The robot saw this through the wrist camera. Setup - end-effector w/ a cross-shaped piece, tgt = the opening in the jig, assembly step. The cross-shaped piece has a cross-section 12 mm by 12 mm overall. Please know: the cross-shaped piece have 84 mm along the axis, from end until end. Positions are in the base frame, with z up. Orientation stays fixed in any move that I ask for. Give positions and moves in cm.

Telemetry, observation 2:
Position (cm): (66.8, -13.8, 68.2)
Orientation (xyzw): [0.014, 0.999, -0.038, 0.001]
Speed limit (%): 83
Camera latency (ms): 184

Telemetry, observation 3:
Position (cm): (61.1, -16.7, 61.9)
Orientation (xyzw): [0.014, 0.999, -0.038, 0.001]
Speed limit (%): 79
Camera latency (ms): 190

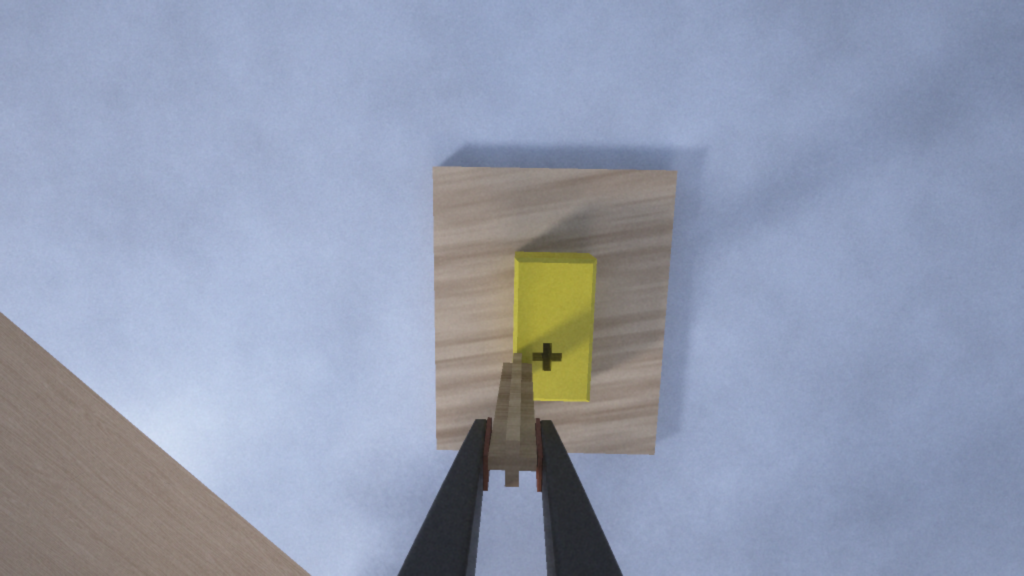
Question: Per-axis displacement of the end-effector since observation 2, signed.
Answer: (-5.7, -2.9, -6.3)

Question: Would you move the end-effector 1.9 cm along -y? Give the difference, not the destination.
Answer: (0.0, -1.9, 0.0)

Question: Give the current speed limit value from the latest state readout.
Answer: 79%
